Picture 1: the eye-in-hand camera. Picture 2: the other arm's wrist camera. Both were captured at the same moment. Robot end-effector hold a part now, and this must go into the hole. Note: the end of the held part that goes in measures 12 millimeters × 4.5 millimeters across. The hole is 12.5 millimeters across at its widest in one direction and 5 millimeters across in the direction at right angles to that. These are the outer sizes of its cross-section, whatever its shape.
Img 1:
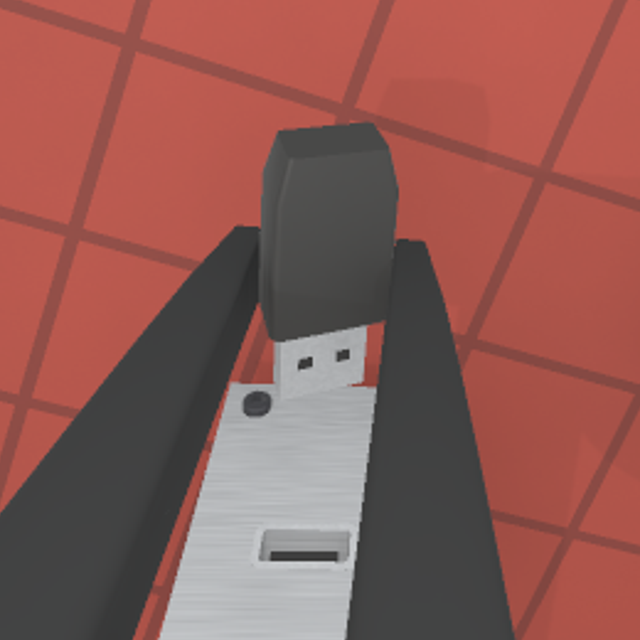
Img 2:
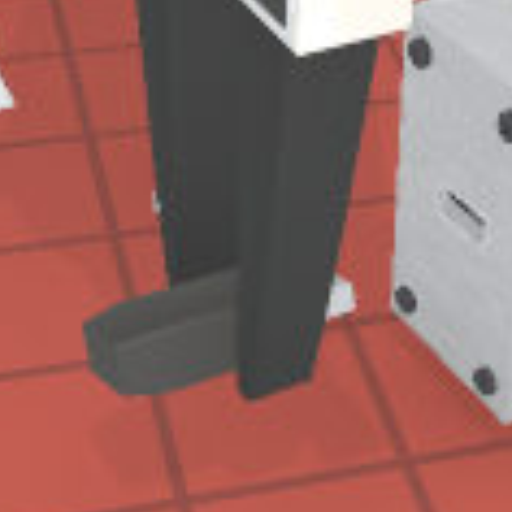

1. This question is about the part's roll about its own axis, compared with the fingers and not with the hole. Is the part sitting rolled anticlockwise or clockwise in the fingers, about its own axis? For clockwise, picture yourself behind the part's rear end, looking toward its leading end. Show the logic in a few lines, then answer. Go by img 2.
Across its leading end, its midline runs from x=333, y=273 to x=336, y=300
Square in the fingers, that would run from x=336, y=275 to x=333, y=297
So it's rolled about 23° anticlockwise
Final answer: Anticlockwise
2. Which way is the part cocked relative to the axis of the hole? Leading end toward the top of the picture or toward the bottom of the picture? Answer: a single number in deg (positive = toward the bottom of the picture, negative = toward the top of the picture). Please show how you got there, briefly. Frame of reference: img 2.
Leading end at x=334, y=286
30 mm back along its center line: x=155, y=342
If it were straight, that would be at x=155, y=347
The difference has a component of 4.6 px toward the top of the picture
At about 6.91 px/mm, that's 4.6 / 6.91 = 0.7 mm
Its rear end leans asin(0.7 / 30) = 1° that way, so its leading end points toward the bottom of the picture
Final answer: +1
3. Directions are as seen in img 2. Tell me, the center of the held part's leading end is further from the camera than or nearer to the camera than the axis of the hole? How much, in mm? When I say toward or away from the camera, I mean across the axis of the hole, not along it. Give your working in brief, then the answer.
Img 2: leading end at x=334, y=286, hole at x=461, y=214
Img 1: leading end at x=318, y=381, hole at x=305, y=545
Let g be the gap along the axis, d the offset away from img 2's camera, and s the offset downward in img 2
s ≈ 4.5 mm
In img 2 it looks 21.8 mm out along the axis: 0.87 g + 0.49 d - 0.01 s = 21.8
In img 1 it looks 0.3 mm across the axis (right is positive): 0.79 d - 0.62 s = 0.3
Solving: g = 22.9 mm, d = 3.9 mm
Final answer: Further, 3.9 mm
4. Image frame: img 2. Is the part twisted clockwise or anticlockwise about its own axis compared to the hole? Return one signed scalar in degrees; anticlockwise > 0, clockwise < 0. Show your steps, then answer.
Across its leading end, its midline runs from x=333, y=273 to x=336, y=300
Matched to the hole, that would run from x=335, y=274 to x=334, y=298
So it's rolled about 19° anticlockwise
Final answer: +19
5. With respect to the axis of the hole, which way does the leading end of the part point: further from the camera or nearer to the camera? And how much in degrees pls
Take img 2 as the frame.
Further, 1°
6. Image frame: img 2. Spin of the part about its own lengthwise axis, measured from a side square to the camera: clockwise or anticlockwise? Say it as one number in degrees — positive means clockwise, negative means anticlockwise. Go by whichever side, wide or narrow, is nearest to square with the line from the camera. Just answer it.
+22
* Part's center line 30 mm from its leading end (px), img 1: x=329, y=195
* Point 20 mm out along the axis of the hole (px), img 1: x=312, y=430
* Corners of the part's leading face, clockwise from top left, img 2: x=314, y=264, x=352, y=282, x=356, y=310, x=318, y=290
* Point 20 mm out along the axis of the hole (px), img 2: x=351, y=250
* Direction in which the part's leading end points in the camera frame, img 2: [0.85, -0.27, 0.46]
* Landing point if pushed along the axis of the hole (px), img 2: x=458, y=244
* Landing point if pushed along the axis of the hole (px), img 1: x=310, y=509
